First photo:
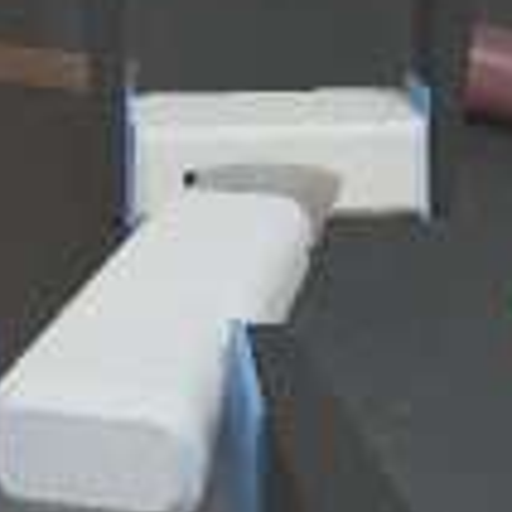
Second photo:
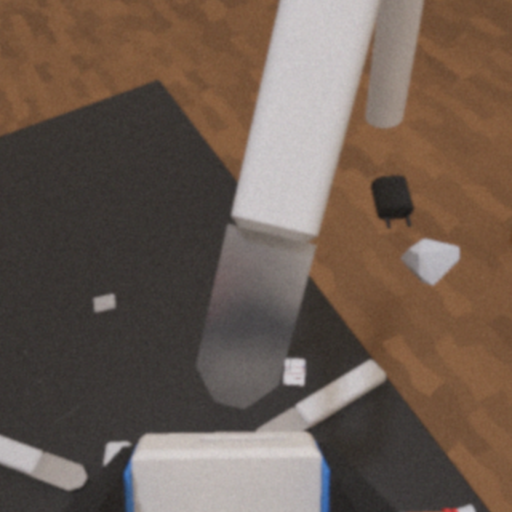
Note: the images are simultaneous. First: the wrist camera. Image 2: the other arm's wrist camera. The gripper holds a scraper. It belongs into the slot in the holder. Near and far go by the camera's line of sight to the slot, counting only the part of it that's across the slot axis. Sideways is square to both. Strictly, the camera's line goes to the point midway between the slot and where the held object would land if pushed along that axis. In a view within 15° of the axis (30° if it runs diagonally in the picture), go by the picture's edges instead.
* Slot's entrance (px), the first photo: (252, 180)
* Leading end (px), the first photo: (281, 165)
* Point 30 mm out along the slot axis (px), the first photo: (271, 233)
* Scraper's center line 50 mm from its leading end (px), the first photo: (224, 250)
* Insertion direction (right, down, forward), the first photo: [0.00, -0.20, 0.98]
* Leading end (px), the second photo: (229, 405)
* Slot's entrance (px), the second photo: (243, 439)
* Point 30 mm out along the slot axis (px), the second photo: (242, 325)
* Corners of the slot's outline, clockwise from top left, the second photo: (201, 437), (285, 436), (286, 440), (200, 441)
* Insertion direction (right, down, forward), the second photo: [0.02, 0.98, 0.22]
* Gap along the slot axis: 10.8 mm
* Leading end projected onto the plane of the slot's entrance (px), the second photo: (230, 446)
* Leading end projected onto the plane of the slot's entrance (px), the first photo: (274, 149)
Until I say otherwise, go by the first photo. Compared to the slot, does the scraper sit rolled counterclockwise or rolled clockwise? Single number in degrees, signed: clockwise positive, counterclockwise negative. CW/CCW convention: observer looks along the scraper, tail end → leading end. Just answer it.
2
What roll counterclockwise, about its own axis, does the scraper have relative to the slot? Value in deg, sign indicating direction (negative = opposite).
-2
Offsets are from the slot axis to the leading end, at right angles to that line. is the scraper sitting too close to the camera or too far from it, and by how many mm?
too close to the camera, 3.6 mm
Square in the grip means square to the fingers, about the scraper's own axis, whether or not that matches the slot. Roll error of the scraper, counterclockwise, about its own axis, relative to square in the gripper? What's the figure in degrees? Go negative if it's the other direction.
-1
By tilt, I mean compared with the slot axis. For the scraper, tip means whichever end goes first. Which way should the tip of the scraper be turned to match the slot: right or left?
Left
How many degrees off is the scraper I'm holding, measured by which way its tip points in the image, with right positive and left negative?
13°
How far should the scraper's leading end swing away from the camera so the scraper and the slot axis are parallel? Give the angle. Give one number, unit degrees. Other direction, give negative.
-7
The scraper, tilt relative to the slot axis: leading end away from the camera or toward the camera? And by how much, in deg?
Away, 7 deg
